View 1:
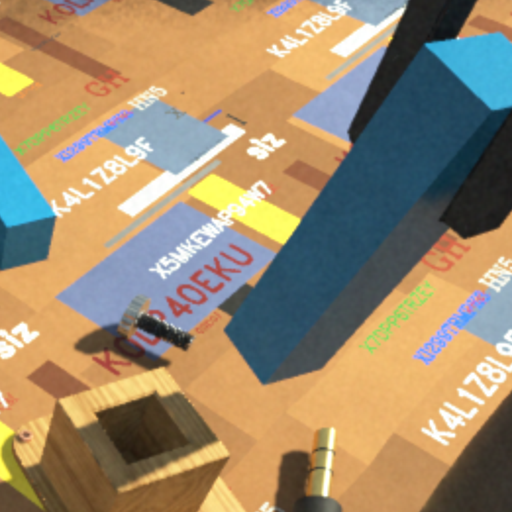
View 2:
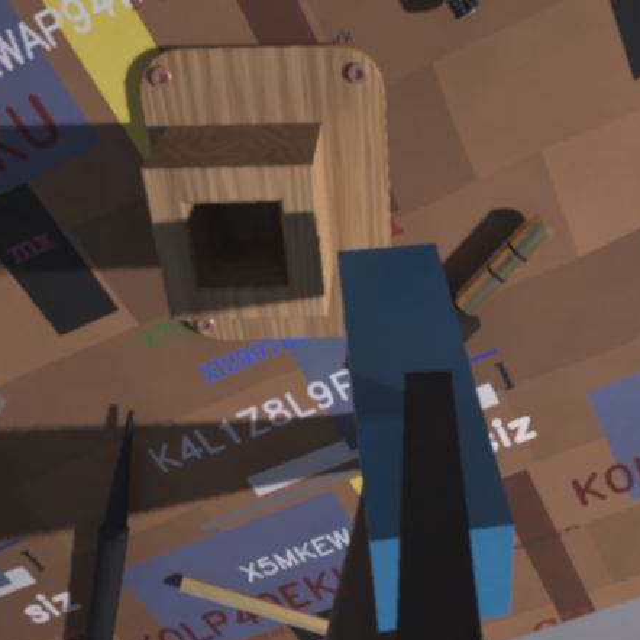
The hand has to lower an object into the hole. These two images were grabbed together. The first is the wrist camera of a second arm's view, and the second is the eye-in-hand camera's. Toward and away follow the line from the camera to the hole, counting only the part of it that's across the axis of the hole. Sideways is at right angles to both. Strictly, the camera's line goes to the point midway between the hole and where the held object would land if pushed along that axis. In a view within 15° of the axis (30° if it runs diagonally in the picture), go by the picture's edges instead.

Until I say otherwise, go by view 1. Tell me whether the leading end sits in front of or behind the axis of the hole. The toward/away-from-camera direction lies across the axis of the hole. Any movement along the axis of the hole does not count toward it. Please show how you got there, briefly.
View 1: leading end at [272, 349], hole at [141, 426]
View 2: leading end at [389, 289], hole at [238, 247]
Let g be the gap along the axis, d the offset away from view 1's camera, and s the offset to the right in view 1
s ≈ 21.1 mm
In view 1 it looks 28.3 mm out along the axis: 0.68 g + 0.73 d - 0.05 s = 28.3
In view 2 it looks -2.3 mm out along the axis: 0.43 g - 0.81 d + 0.4 s = -2.3
Solving: g = 18.4 mm, d = 23.0 mm
Final answer: behind

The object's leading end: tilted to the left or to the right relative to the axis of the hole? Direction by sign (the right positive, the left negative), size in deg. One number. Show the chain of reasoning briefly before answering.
Leading end at [272, 349]
50 mm back along its center line: [406, 182]
If it were straight, that would be at [371, 171]
The difference has a component of 37.0 px to the right
At about 5.29 px/mm, that's 37.0 / 5.29 = 7.0 mm
Its back end leans asin(7.0 / 50) = 8° that way, so its leading end points to the left
Final answer: -8

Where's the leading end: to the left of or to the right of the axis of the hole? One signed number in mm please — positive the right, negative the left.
21.1
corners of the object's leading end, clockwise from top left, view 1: [223, 330], [280, 315], [321, 369], [262, 385]
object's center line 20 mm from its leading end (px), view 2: [400, 349]
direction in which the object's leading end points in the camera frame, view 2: [-0.15, -0.65, 0.75]
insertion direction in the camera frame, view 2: [-0.05, -0.58, 0.82]
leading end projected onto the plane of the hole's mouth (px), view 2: [389, 250]
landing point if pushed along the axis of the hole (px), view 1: [245, 398]
